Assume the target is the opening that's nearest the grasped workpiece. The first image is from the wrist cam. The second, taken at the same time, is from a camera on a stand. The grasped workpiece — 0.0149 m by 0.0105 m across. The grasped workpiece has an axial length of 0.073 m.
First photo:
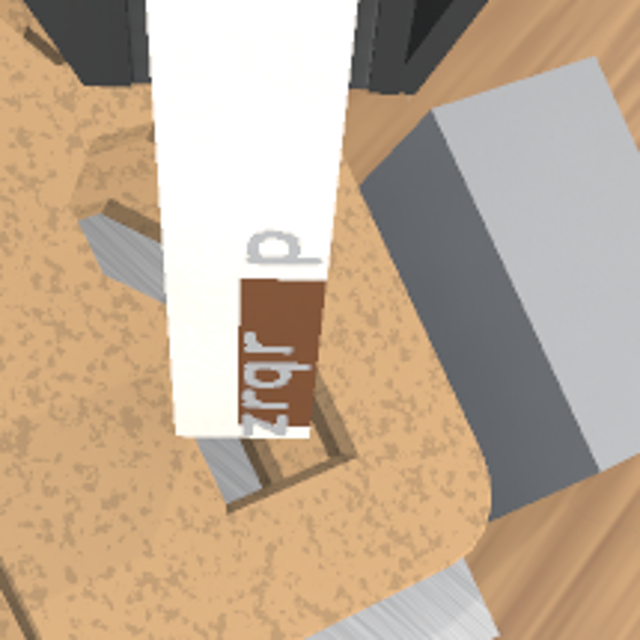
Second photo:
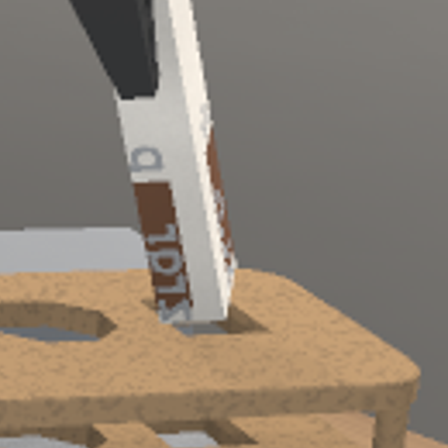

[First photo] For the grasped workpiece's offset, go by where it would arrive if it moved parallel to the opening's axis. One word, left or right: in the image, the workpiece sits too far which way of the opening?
left

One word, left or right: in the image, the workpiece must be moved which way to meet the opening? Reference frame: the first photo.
right

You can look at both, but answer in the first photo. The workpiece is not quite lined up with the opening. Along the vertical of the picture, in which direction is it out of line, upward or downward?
Upward

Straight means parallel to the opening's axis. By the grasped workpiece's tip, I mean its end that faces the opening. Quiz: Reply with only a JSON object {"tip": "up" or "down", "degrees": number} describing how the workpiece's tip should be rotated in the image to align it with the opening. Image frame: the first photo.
{"tip": "up", "degrees": 12}

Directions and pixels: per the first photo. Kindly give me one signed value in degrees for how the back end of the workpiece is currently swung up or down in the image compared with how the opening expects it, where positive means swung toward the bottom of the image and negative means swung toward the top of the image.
-12°

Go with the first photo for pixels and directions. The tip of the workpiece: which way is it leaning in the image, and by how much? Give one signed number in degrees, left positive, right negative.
-21°

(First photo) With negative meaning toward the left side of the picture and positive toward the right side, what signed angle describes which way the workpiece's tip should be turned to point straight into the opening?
-21°

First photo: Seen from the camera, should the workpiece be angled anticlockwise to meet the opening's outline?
Yes

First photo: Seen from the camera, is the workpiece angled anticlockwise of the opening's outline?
No

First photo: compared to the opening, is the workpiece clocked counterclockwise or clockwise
clockwise
